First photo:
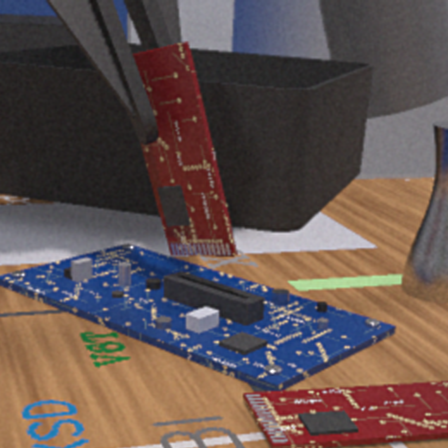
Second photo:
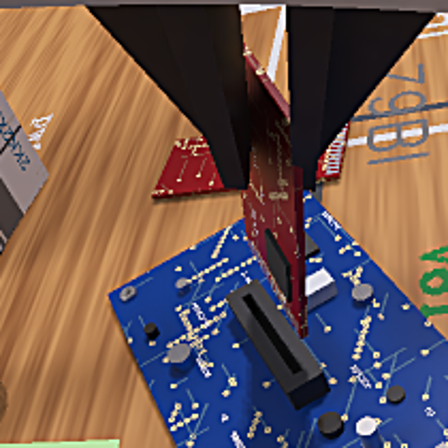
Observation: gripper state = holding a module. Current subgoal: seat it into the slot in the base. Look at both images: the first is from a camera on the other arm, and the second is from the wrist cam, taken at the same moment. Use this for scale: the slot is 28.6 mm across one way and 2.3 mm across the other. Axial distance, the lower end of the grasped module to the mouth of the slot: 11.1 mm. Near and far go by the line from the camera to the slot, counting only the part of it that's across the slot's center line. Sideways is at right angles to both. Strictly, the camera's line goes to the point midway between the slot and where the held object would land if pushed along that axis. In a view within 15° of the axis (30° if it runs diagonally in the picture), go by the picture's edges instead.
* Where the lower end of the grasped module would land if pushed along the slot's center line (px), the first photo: [201, 290]
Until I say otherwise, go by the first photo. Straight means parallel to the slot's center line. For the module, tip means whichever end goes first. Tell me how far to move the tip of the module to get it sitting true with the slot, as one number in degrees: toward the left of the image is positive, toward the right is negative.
16°
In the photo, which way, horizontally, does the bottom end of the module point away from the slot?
Right
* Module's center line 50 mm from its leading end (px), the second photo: [261, 114]
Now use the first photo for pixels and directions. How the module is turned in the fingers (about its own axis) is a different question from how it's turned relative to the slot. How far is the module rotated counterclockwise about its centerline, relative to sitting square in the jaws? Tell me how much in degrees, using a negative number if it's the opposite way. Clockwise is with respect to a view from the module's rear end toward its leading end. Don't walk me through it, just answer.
27
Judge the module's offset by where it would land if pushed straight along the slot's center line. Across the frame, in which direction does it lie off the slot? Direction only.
left
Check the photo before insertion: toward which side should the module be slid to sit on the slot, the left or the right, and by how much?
The right, 3.5 mm
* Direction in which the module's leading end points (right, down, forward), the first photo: [0.23, 0.88, 0.41]
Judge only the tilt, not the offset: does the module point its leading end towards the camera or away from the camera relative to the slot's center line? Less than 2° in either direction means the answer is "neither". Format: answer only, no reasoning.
Towards
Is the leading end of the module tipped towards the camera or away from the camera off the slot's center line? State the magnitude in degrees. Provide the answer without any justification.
Towards, 2°
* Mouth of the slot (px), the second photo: [270, 331]
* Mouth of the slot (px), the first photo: [213, 287]
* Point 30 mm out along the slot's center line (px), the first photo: [217, 191]
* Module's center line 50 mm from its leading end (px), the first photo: [160, 85]
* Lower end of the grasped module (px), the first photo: [203, 255]
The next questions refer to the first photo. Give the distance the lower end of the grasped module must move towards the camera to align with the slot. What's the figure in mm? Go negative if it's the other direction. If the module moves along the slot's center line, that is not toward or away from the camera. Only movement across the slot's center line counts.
-3.6
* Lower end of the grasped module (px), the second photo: [276, 288]
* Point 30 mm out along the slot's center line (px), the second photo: [225, 236]
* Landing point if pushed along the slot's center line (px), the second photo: [290, 321]
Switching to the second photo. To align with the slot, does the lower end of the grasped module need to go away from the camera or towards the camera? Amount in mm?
Towards, 0.3 mm
